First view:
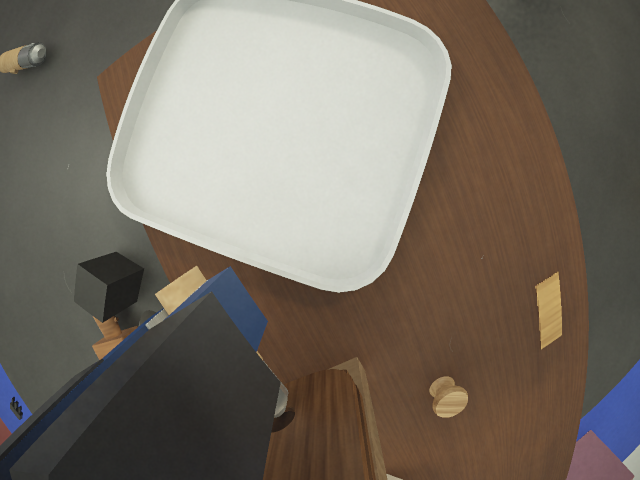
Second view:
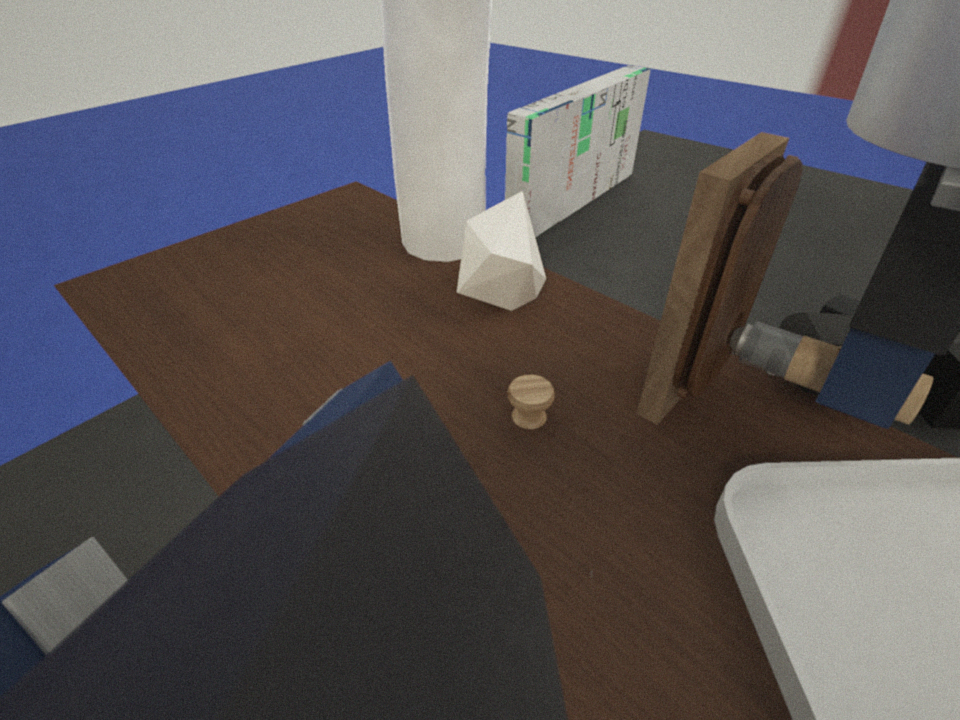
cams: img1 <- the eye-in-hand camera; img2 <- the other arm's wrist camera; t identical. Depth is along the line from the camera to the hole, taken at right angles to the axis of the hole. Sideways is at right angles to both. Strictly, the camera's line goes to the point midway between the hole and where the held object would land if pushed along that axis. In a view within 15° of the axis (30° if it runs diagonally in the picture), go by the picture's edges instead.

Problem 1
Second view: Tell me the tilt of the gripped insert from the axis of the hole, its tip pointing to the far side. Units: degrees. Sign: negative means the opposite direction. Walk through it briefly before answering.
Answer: If it were straight, the gripped insert would be seen about 80° from end-on
It's seen about 82° from end-on
Its rear end leans 82 - 80 = 2° to the far side, so its tip points to the near side
So: -2

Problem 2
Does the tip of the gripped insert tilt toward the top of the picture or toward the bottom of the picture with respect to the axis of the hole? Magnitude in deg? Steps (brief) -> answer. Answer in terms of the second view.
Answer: Tip at [733, 336]
50 mm back along its center line: [862, 381]
If it were straight, that would be at [858, 388]
The difference has a component of 8.6 px toward the top of the picture
At about 2.64 px/mm, that's 8.6 / 2.64 = 3.3 mm
Its rear end leans asin(3.3 / 50) = 4° that way, so its tip points toward the bottom of the picture
So: Down, 4°

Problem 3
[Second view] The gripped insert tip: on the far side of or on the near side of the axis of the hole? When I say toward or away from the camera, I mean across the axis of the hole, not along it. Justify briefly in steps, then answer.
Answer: The second view: tip at [733, 336], hole at [735, 328]
The first view: tip at [278, 411], hole at [278, 418]
Let g be the gap along the axis, d the offset away from the second view's camera, and s the offset downward in the second view
s ≈ 3.7 mm
In the second view it looks 0.9 mm out along the axis: 0.99 g + 0.17 d = 0.9
In the first view it looks 2.1 mm across the axis (right is positive): -0.4 d + 0.92 s = 2.1
Solving: g = 0.3 mm, d = 3.3 mm
So: Far side

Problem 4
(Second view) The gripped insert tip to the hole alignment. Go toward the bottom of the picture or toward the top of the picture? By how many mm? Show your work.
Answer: Tip at [733, 336], hole at [735, 328]
Gap along the axis ≈ 0.4 mm
Pushed straight in, it lands at [732, 336]
Its miss has a component of 8.7 px toward the bottom of the picture
Scale that way ≈ 2.36 px/mm
Offset = 8.7 / 2.36 = 3.7 mm
So: Up, 3.7 mm
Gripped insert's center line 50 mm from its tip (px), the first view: [204, 321]
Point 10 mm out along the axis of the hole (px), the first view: [265, 402]
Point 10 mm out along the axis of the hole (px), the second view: [758, 337]
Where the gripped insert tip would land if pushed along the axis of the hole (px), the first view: [278, 411]

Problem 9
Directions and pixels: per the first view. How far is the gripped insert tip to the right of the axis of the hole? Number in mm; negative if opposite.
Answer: 2.0

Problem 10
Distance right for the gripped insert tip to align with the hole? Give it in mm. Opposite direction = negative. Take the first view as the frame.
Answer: -2.0
